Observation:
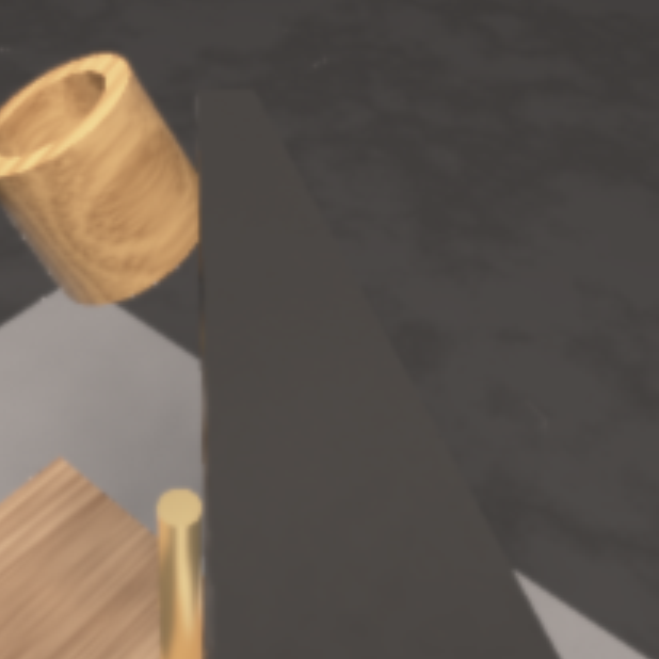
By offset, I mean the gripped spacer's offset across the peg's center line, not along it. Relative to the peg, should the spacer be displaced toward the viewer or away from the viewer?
Away from the viewer
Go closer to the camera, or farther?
Farther.
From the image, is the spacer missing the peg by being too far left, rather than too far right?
Yes
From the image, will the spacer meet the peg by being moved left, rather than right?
No
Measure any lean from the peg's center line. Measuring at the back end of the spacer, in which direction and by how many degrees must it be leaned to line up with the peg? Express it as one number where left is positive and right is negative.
-28°
